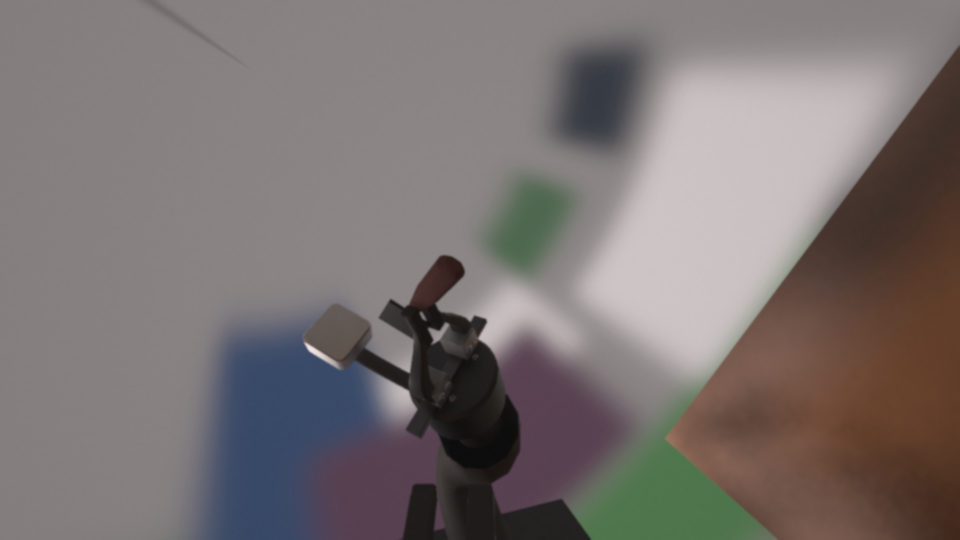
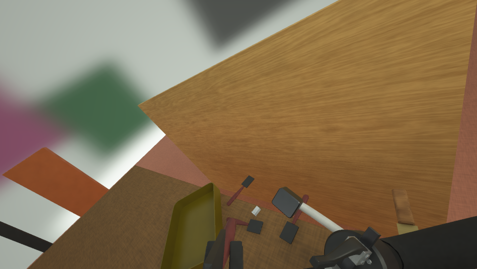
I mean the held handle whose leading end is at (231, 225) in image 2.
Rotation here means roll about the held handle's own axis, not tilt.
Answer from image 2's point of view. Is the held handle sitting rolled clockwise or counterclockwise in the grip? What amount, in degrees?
clockwise, 4 deg
